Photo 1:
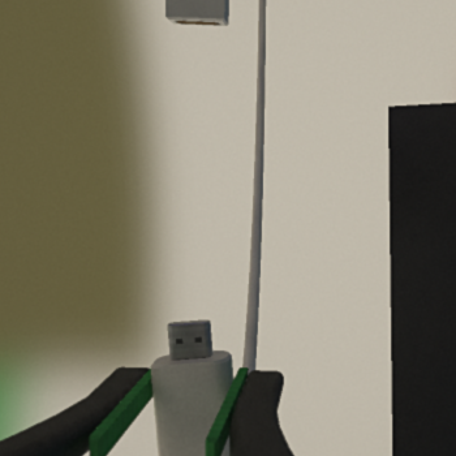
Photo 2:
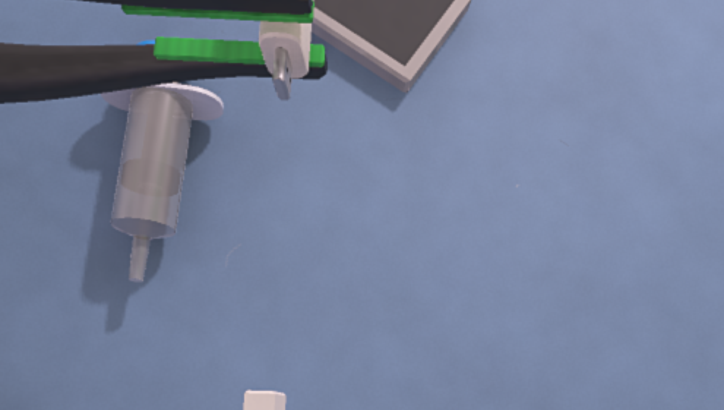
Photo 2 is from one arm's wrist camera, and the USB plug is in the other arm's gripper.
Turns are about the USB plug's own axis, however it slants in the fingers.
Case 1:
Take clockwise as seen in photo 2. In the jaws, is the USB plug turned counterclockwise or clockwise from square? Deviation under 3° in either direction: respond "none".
none
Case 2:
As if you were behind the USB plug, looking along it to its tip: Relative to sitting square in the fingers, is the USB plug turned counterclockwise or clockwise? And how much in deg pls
0°
